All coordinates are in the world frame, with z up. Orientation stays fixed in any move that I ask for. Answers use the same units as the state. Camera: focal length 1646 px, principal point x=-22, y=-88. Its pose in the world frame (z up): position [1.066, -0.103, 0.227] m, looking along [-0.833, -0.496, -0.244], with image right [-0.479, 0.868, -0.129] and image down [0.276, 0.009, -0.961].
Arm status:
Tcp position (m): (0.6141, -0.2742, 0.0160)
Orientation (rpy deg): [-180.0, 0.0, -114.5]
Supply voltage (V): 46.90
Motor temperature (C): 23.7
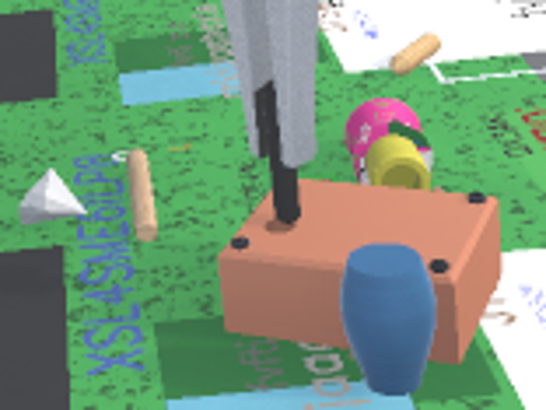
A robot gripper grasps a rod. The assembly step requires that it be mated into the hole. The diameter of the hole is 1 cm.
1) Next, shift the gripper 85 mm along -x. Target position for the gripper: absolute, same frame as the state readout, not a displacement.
(0.5291, -0.2742, 0.0160)
